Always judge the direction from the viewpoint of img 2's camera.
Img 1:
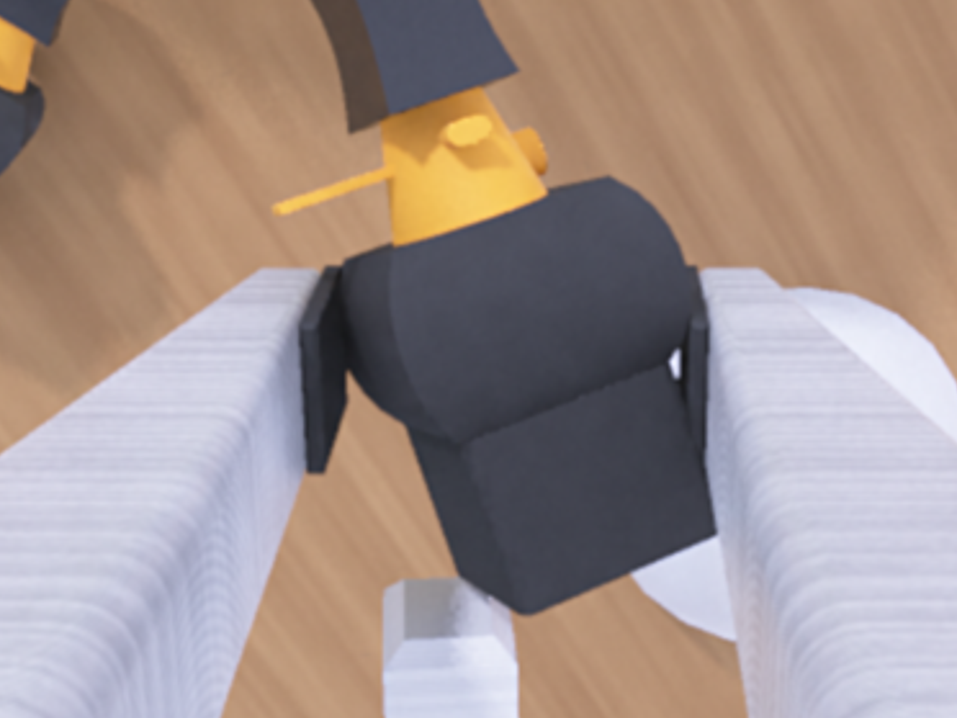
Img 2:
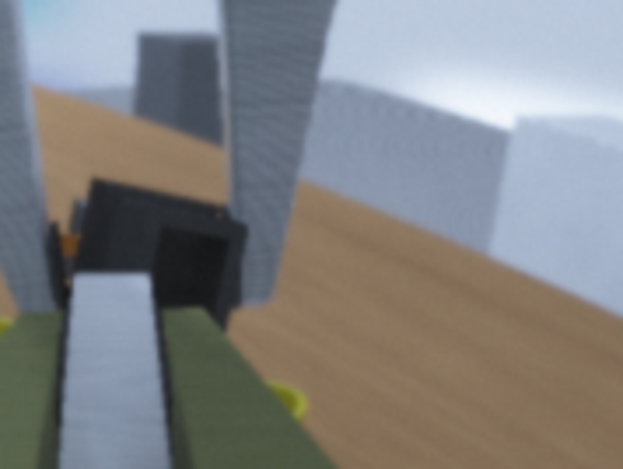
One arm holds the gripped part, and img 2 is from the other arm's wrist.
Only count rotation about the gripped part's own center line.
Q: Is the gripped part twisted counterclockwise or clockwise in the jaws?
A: clockwise
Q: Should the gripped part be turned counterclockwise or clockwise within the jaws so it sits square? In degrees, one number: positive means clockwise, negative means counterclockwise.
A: -19
